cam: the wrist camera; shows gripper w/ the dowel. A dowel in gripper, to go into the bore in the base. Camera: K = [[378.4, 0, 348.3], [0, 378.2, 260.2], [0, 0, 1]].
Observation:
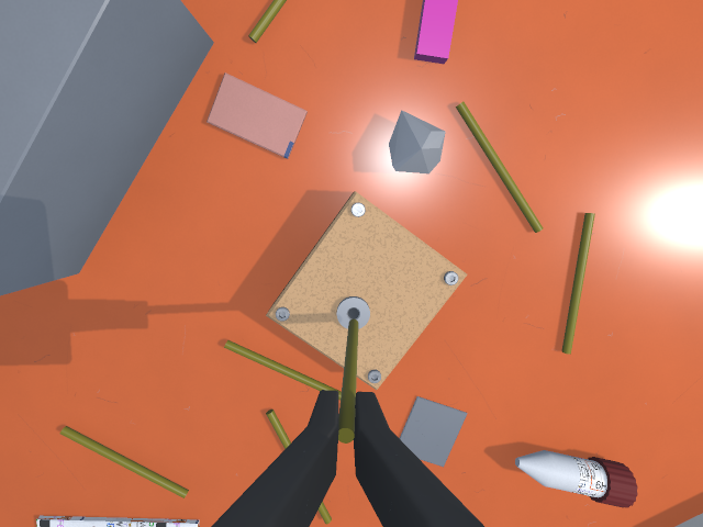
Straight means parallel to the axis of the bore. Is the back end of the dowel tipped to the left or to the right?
left

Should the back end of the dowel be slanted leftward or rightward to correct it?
It should be slanted rightward.

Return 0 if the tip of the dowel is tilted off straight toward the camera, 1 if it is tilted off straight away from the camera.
0

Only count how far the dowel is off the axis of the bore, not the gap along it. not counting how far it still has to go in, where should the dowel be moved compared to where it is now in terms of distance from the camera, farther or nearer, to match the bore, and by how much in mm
nearer, 2.2 mm

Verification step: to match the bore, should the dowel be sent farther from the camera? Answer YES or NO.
NO

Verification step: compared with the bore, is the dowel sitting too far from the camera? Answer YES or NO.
YES
